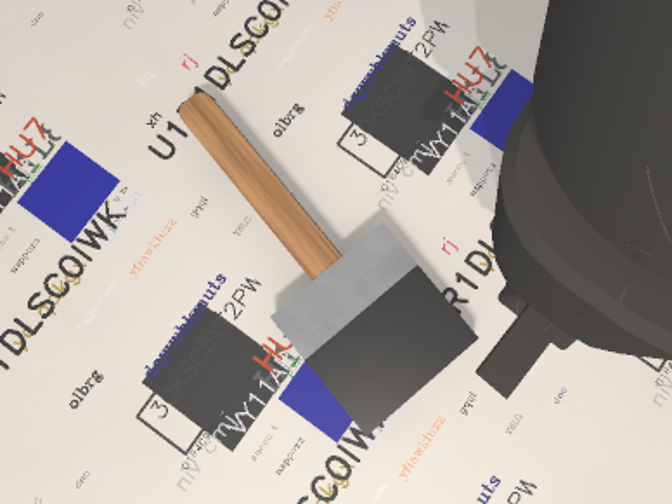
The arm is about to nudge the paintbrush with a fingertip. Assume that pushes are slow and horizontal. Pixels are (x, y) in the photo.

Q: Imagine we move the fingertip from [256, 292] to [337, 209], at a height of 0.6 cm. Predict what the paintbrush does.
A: It slides, and turns clockwise by about 30° (seen from above).
